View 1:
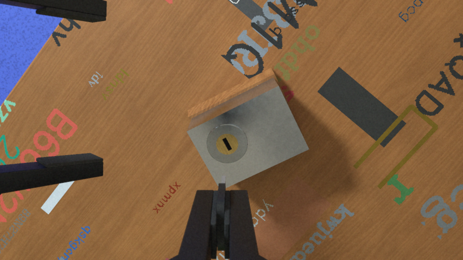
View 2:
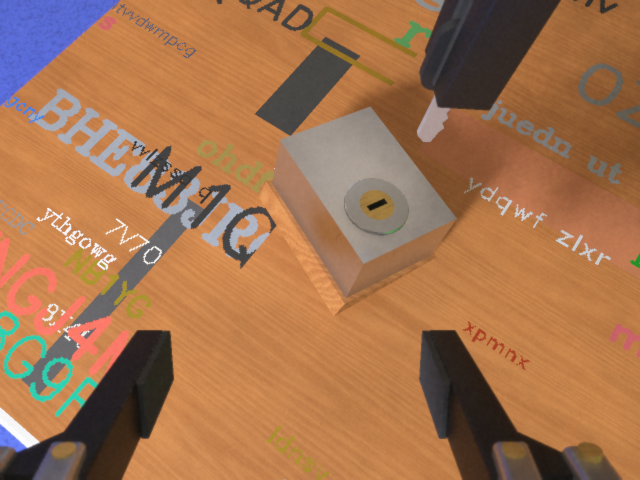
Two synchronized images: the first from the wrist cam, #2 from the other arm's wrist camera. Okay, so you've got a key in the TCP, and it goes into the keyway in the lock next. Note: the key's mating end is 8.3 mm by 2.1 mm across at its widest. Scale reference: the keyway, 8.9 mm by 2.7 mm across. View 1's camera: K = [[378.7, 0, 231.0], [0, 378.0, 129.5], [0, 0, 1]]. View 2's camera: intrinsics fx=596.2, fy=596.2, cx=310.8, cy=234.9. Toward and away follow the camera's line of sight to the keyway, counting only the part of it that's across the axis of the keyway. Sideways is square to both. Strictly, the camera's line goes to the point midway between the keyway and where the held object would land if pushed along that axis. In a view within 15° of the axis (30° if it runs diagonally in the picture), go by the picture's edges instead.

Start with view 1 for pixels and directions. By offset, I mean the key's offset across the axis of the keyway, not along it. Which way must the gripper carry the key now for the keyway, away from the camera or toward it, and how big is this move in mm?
Toward the camera, 5.8 mm.
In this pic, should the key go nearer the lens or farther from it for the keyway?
Nearer
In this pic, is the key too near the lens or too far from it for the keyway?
Too far
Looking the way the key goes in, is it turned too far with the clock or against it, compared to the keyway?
With it
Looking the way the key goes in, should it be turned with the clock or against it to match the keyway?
Against it
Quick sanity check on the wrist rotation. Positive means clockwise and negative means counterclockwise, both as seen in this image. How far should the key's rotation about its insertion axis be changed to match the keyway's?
-27°
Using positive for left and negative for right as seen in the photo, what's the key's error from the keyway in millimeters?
+1.0 mm
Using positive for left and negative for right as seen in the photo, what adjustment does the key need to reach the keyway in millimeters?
-1.0 mm
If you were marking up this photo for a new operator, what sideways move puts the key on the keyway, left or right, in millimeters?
Right, 1.0 mm
